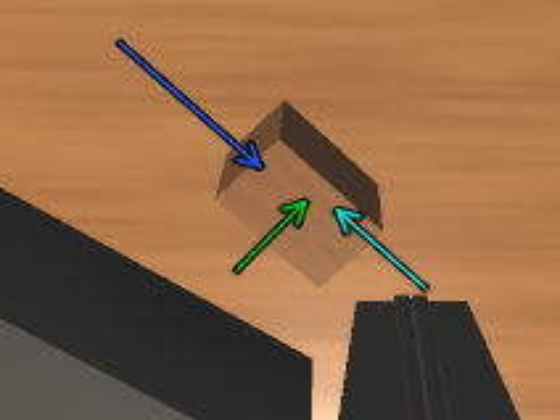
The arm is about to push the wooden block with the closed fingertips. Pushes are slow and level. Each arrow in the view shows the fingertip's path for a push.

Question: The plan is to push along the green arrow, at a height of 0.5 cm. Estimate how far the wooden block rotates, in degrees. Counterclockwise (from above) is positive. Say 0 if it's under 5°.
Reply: 40
